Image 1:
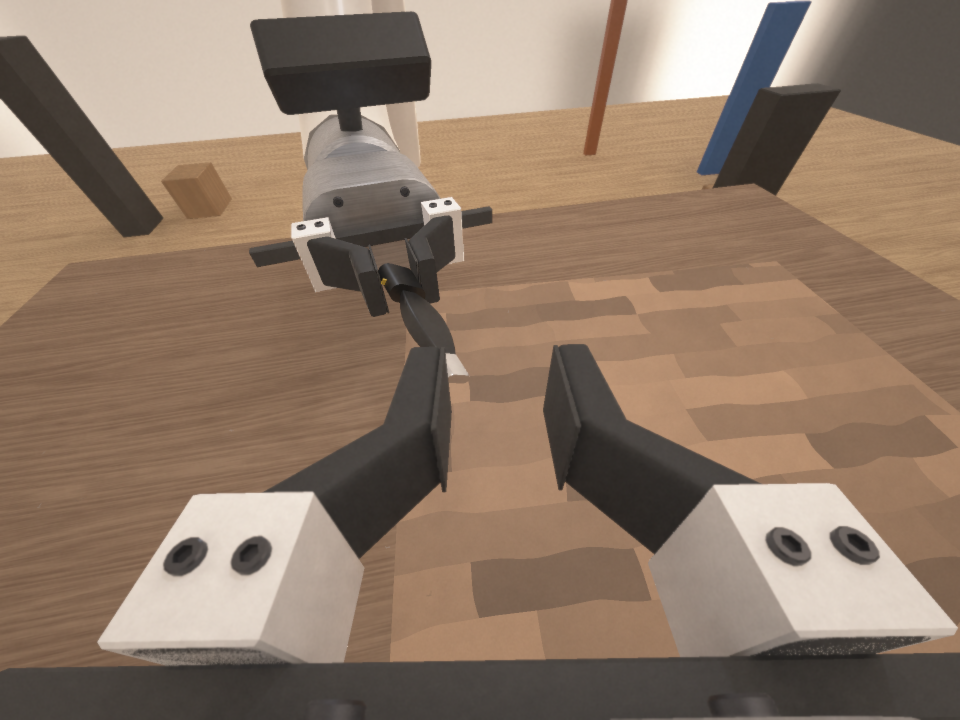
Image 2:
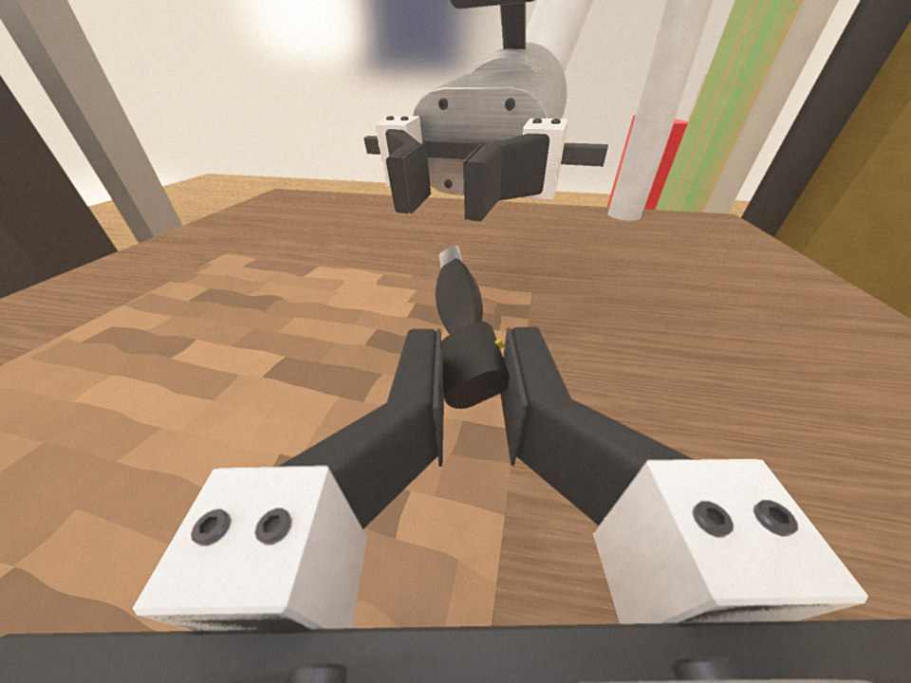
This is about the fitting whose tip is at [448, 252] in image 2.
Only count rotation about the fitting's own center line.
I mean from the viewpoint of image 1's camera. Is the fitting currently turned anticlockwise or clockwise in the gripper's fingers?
clockwise

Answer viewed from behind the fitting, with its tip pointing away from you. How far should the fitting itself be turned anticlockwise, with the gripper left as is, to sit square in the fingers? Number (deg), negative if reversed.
-31

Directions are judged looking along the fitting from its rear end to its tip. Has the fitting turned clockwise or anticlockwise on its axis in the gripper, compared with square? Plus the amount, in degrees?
anticlockwise, 31 degrees
